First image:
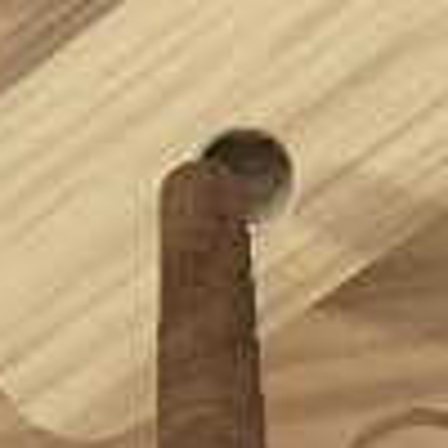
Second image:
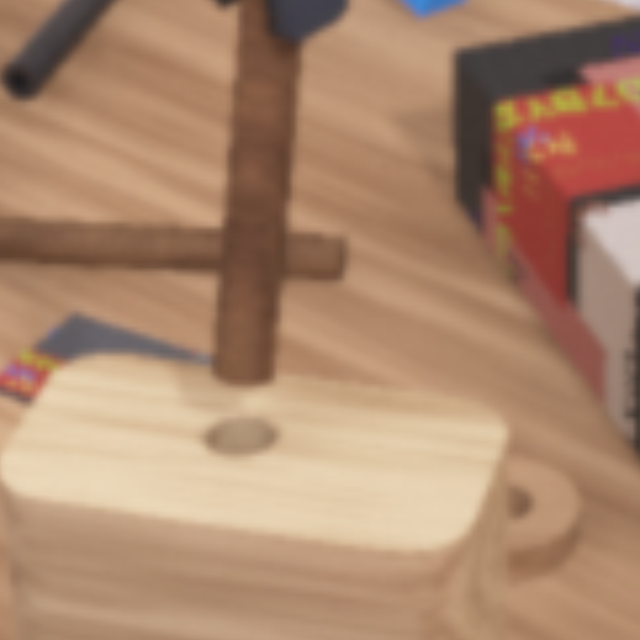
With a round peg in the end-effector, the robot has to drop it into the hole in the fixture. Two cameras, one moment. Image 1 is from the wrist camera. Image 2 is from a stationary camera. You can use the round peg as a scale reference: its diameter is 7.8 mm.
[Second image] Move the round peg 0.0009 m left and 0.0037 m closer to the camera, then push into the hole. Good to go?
Not yet. That move goes the wrong way. Tilt the round peg's tail end 7 degrees left and 9 degrees closer to the camera, pivoting on its tip. Move the round peg 0.0009 m left and 0.0037 m farther from the camera. Then push it straight in.

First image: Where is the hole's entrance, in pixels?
(246, 179)

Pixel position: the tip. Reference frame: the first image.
(203, 199)

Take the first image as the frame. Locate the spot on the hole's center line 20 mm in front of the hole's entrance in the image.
(242, 245)

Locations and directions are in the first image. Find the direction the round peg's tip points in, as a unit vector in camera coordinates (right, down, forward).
[-0.13, -0.63, 0.77]

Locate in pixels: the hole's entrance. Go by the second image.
(239, 432)

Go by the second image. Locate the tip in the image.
(243, 374)

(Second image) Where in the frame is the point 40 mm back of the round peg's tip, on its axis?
(267, 68)

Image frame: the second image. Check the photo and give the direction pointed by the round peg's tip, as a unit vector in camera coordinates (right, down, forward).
[-0.06, 0.92, 0.39]

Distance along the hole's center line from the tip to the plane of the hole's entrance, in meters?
0.0114 m

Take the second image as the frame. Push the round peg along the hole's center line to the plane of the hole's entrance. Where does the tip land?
(247, 449)

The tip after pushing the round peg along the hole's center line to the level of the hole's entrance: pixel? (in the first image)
(207, 164)

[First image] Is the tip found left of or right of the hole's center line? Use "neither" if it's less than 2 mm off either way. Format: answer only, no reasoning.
Left

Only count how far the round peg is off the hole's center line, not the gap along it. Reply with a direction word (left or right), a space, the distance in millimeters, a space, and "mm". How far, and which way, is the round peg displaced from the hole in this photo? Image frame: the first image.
left 3.7 mm

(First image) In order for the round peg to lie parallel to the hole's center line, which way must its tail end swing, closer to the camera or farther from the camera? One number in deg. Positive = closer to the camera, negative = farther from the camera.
11
